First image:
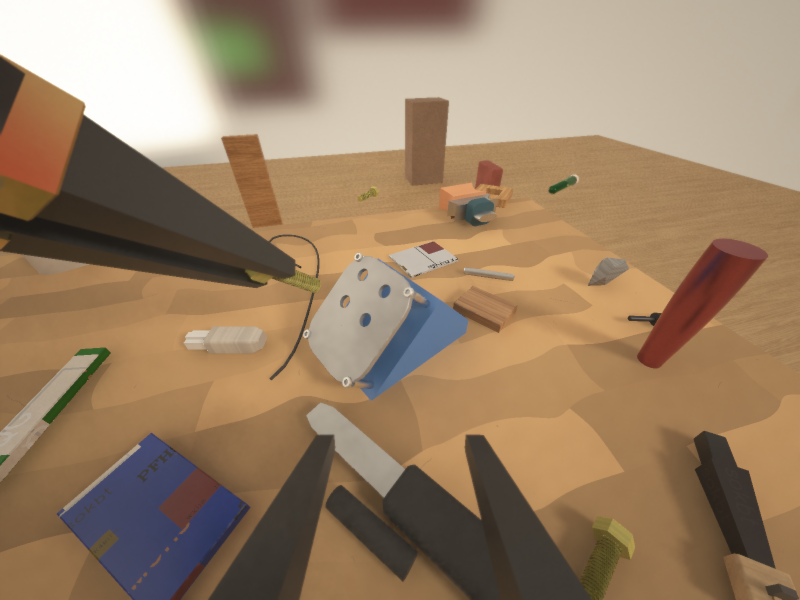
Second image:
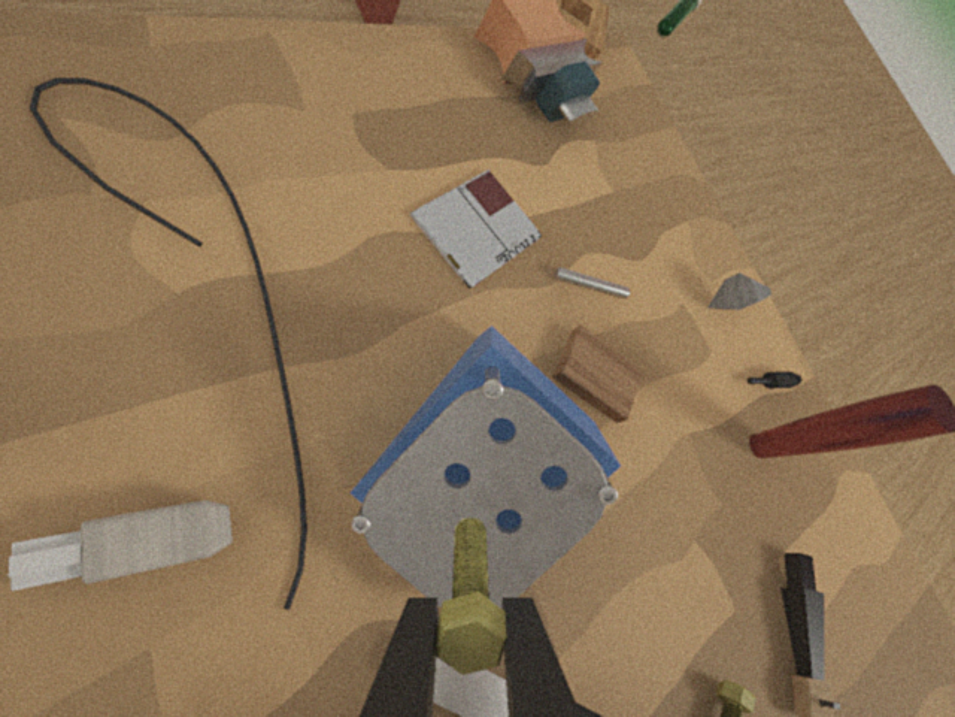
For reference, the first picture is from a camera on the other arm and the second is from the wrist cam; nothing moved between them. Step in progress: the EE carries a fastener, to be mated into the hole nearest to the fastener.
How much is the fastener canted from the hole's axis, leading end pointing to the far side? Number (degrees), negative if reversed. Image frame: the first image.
4
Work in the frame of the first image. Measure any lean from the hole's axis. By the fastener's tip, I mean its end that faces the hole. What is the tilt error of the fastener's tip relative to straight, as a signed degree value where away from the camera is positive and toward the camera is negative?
+4°
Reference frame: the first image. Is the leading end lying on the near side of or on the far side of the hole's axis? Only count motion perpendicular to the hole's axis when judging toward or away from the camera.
near side
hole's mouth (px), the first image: (344, 301)
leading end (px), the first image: (315, 285)
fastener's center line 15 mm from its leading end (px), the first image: (293, 277)
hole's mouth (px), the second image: (457, 475)
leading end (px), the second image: (470, 530)
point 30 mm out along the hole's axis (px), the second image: (449, 526)
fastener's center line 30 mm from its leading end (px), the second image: (470, 622)
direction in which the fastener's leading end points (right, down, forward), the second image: [0.00, -0.29, 0.96]
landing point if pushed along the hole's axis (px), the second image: (474, 480)
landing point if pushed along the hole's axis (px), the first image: (351, 301)
